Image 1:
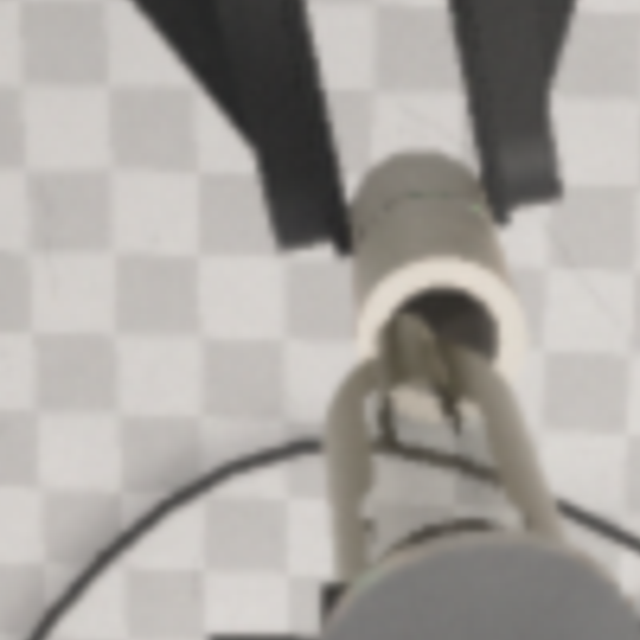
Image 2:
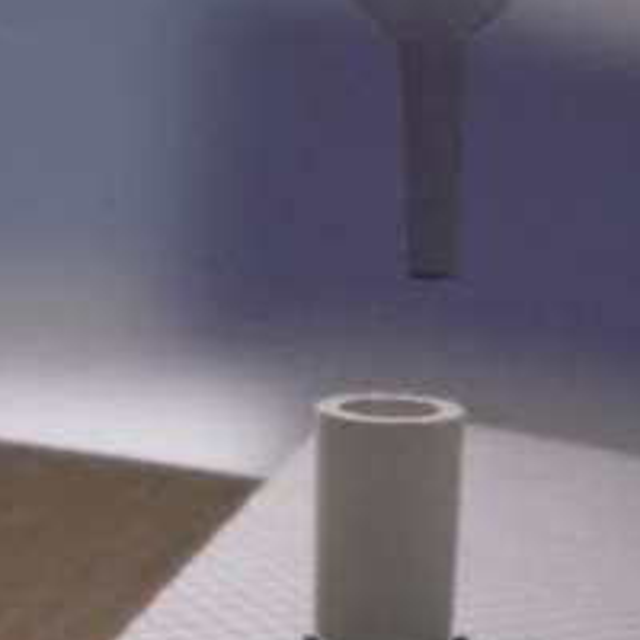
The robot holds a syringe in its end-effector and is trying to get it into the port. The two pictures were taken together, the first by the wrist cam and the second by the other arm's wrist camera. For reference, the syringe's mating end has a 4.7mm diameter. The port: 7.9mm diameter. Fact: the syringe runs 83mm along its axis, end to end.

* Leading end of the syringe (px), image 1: [402, 343]
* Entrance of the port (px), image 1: [441, 341]
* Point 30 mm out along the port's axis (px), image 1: [469, 498]
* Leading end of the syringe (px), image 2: [430, 276]
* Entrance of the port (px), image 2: [389, 407]
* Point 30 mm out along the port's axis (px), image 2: [396, 12]
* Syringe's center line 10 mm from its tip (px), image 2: [430, 138]
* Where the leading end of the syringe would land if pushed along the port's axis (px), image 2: [426, 417]
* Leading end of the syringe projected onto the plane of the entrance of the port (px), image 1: [397, 298]
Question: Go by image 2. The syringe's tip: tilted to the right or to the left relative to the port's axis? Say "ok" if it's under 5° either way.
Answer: ok
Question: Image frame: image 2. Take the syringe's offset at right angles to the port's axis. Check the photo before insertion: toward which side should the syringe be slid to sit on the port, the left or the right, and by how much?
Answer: The left, 2.7 mm
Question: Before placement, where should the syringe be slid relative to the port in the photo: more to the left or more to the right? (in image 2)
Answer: It should be slid more to the left.
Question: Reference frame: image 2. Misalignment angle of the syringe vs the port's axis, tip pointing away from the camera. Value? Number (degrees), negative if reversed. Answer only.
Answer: 2
